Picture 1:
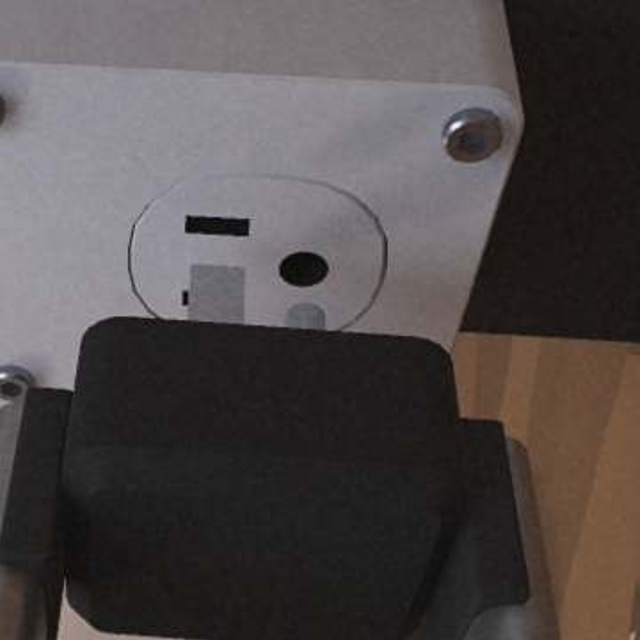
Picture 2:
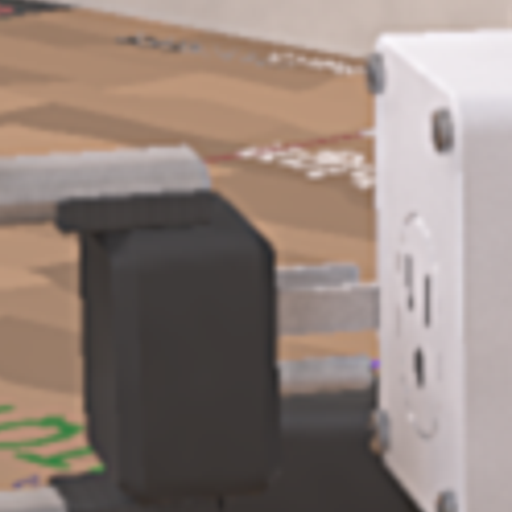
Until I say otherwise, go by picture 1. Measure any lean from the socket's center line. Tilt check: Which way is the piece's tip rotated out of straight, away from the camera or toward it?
The tip is rotated 3° away from the camera.
